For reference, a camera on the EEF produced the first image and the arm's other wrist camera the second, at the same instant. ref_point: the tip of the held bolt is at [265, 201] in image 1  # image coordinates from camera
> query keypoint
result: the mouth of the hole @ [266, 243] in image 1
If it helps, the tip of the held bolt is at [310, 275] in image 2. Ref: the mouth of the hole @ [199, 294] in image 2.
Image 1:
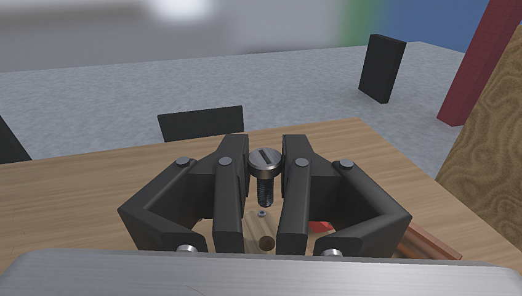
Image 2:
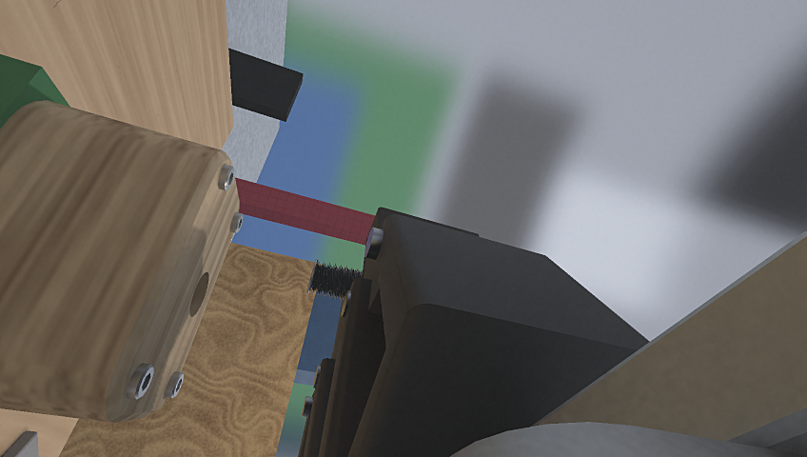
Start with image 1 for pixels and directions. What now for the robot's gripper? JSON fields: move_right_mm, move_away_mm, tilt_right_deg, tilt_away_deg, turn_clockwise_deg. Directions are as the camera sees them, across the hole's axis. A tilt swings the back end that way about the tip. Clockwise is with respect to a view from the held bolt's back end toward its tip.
{"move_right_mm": 0.4, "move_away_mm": -9.9, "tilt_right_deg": 0, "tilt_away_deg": 0, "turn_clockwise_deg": 0}
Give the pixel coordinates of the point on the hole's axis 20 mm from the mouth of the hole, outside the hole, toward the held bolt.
[266, 217]
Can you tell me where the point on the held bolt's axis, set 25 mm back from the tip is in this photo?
[264, 161]
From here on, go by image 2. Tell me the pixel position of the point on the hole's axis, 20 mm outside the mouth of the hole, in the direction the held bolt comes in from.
[305, 315]
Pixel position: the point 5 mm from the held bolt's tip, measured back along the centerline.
[333, 280]
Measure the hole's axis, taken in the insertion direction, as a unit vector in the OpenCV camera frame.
[-0.94, -0.25, -0.22]
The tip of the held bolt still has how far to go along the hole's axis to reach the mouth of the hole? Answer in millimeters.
19.1 mm
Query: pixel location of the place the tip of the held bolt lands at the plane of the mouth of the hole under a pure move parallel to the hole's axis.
[219, 255]
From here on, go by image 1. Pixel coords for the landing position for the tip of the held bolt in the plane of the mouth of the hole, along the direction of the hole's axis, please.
[265, 226]
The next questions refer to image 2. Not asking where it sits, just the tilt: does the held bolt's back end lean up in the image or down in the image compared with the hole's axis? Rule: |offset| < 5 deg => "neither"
neither
